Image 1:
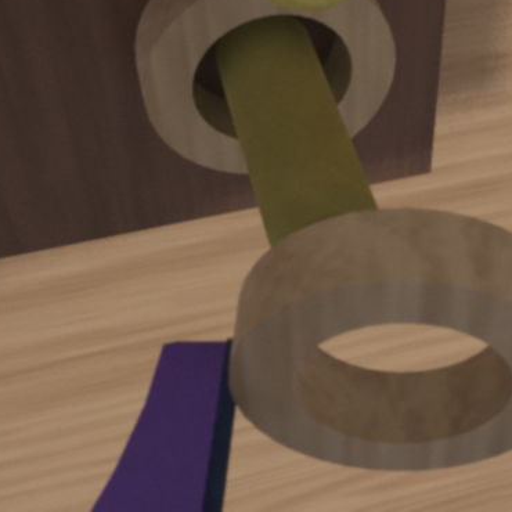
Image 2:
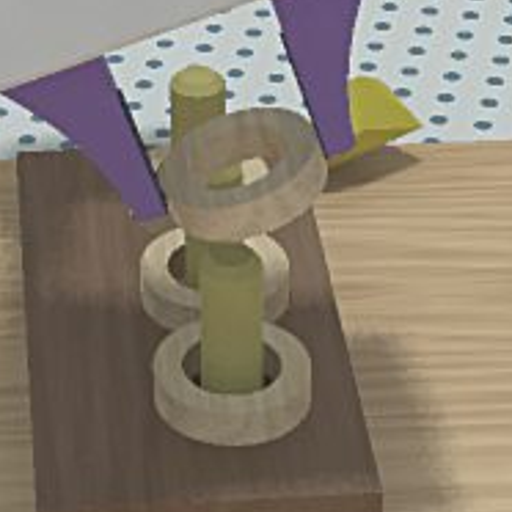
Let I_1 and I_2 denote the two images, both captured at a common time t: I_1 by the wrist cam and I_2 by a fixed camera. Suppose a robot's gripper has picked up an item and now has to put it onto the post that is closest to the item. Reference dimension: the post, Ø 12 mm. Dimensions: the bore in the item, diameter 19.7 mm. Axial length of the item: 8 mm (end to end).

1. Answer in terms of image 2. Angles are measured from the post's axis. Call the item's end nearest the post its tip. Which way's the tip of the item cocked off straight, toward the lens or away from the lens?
Away

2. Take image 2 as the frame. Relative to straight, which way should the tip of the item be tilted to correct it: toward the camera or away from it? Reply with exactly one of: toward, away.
toward

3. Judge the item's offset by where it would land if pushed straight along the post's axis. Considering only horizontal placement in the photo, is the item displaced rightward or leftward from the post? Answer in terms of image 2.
It's displaced rightward.

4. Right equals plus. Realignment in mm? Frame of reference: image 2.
-4 mm

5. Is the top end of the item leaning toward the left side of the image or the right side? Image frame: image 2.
Left side

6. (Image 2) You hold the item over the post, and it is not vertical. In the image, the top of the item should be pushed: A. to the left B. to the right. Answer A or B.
B

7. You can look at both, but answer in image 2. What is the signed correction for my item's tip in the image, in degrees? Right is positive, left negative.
-17°

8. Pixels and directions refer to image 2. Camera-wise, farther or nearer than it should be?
Farther
